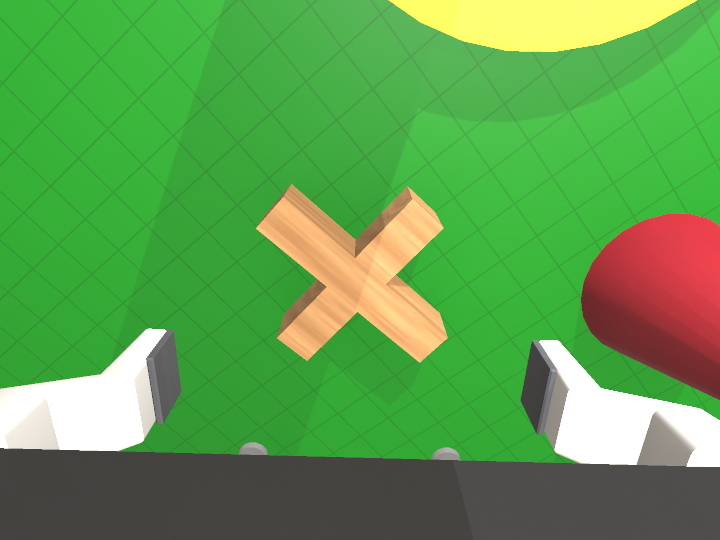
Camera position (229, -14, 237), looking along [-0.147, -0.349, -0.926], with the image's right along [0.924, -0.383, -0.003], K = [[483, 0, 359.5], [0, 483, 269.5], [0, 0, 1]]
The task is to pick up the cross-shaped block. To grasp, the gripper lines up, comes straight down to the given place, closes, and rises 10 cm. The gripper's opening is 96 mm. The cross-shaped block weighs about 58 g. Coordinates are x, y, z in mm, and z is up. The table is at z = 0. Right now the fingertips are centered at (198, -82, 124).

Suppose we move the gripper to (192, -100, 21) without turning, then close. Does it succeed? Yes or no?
Yes

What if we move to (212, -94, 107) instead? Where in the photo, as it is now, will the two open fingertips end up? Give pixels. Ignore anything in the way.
(255, 345) and (561, 354)

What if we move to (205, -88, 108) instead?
(227, 340) and (538, 349)

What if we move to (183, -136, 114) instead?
(234, 485) and (517, 492)

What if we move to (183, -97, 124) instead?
(158, 417) and (488, 426)

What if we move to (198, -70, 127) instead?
(150, 331) and (517, 342)
